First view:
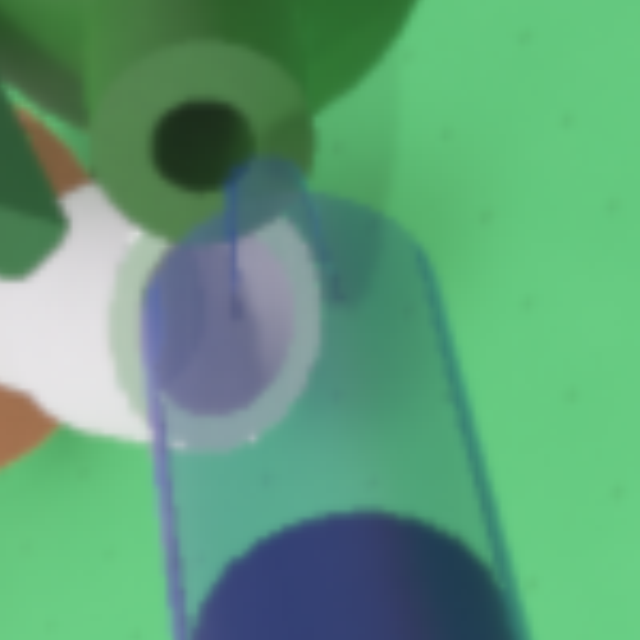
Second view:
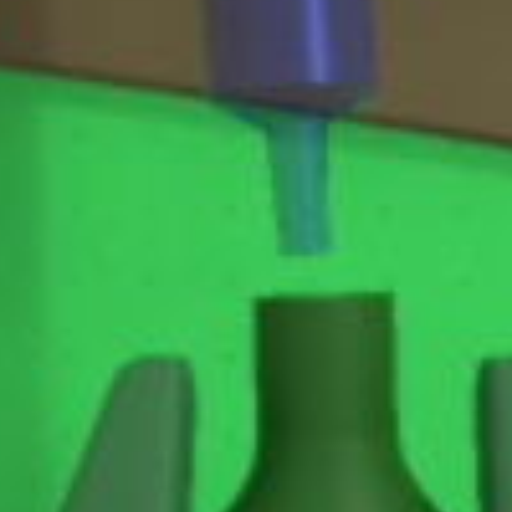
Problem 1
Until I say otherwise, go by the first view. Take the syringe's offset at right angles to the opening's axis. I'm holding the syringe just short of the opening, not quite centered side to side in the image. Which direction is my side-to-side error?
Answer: Rightward.
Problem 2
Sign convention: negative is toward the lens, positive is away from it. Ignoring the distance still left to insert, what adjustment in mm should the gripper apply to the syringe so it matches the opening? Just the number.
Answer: -1
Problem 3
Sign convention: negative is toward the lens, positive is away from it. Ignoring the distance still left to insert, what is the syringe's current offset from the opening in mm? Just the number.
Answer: 1
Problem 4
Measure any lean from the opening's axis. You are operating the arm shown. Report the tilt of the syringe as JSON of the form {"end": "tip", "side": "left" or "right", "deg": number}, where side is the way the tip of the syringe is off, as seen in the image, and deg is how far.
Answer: {"end": "tip", "side": "left", "deg": 2}
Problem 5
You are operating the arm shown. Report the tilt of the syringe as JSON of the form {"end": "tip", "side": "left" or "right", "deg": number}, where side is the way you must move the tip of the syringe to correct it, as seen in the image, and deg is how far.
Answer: {"end": "tip", "side": "right", "deg": 2}
